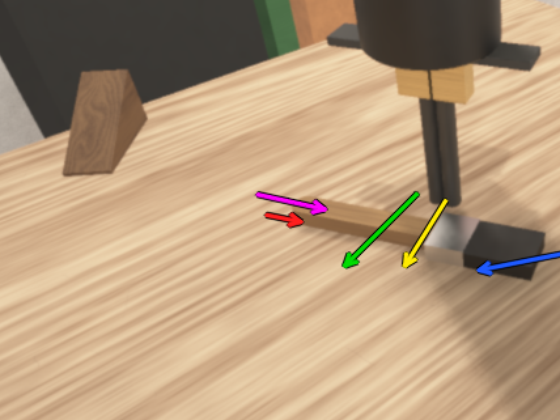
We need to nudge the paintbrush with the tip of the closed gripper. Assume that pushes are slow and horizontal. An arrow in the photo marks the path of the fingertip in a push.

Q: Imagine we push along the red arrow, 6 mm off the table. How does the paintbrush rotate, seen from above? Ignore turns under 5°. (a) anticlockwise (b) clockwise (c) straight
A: c
